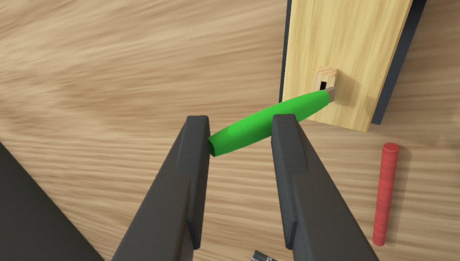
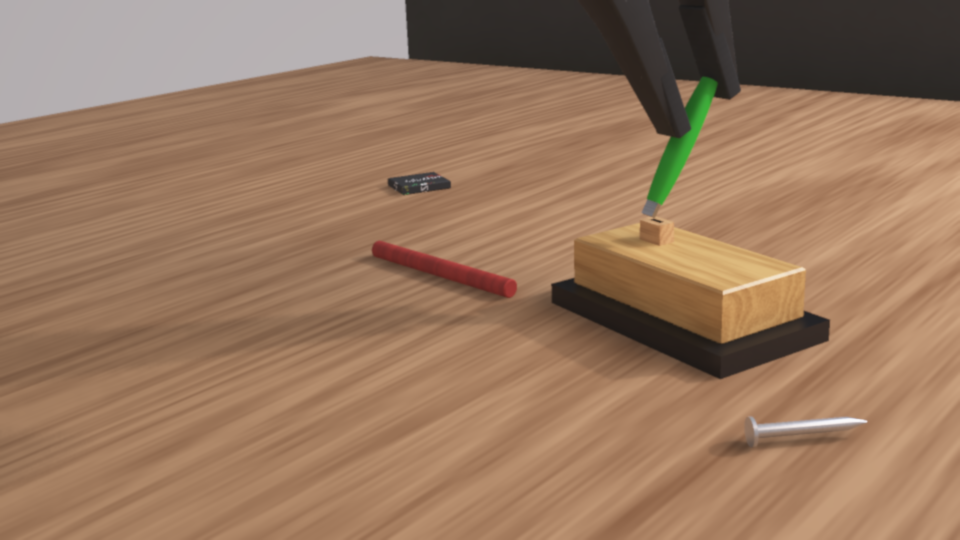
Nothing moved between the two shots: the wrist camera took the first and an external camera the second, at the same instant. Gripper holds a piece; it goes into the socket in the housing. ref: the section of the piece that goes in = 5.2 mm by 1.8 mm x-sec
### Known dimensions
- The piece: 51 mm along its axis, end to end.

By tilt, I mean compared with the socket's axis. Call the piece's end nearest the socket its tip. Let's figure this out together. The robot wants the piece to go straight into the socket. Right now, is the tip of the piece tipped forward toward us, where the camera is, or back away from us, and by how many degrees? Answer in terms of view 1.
Forward toward us, 3.5 degrees.
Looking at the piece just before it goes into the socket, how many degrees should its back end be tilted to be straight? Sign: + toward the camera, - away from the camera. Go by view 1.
+3.5°
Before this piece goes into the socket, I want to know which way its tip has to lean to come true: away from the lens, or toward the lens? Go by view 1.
Away from the lens
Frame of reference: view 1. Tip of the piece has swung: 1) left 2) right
2
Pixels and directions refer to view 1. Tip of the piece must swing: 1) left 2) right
1
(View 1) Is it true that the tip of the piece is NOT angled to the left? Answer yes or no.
yes
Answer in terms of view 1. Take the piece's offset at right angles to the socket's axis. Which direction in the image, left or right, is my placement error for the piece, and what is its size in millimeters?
Right, 4 mm
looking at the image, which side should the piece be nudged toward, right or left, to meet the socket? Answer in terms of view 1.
left
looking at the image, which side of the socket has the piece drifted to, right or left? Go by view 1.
right
